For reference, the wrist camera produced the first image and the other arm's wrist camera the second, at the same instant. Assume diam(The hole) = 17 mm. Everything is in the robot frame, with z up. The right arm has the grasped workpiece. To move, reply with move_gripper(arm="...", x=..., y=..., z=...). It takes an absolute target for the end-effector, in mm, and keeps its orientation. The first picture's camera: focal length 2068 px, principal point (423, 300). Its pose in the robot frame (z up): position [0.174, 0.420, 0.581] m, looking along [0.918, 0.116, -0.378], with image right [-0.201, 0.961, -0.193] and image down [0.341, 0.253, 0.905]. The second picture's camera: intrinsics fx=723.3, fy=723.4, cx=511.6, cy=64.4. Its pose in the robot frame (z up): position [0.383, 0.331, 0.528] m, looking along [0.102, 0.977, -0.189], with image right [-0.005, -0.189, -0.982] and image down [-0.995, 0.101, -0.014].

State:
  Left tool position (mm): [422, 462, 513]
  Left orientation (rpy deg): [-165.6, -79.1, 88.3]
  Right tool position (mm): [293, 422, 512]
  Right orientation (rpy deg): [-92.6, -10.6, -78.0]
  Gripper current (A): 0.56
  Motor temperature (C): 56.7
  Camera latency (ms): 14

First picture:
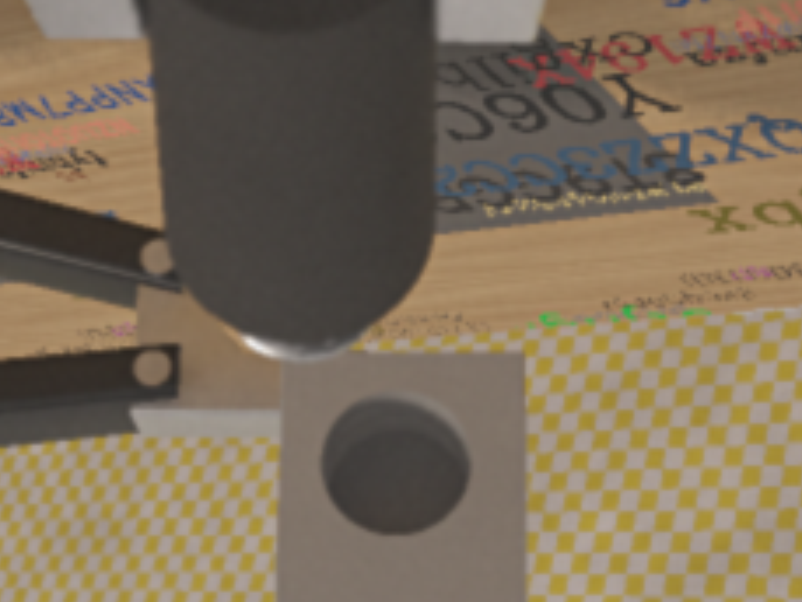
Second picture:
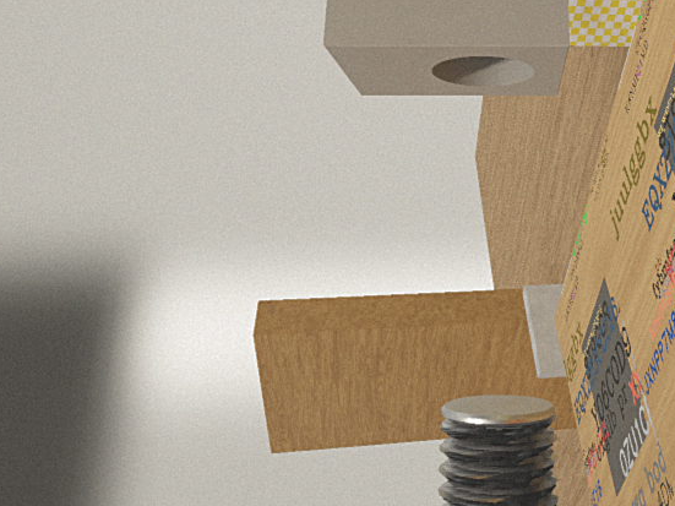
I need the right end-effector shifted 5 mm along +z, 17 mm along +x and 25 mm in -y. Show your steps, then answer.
Now at [293, 422, 512]
Move by [17, -25, 5]
x: 293 + 17 = 310
y: 422 - 25 = 397
z: 512 + 5 = 517
=> move_gripper(arm="right", x=310, y=397, z=517)
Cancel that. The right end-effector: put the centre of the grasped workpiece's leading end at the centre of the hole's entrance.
move_gripper(arm="right", x=339, y=440, z=511)
